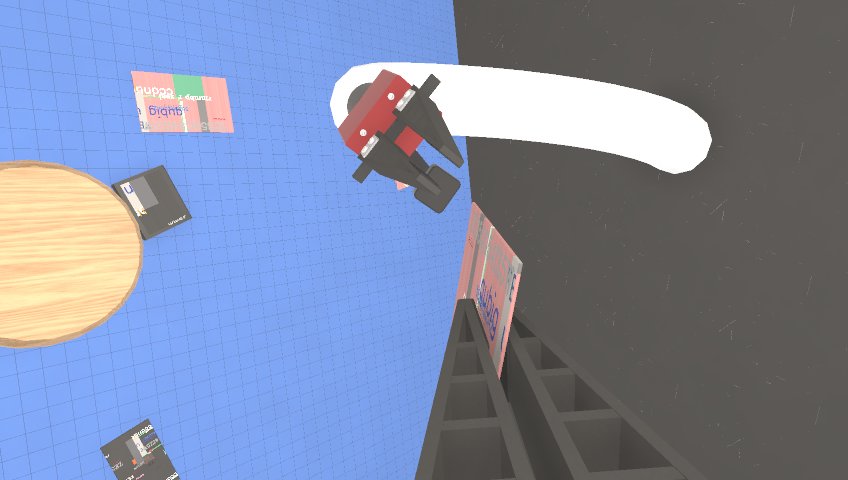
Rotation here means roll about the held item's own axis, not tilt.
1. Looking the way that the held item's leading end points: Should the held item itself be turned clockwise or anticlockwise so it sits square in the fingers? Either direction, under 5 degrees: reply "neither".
Anticlockwise
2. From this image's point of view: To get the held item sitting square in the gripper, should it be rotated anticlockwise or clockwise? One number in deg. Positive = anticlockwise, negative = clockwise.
12.2
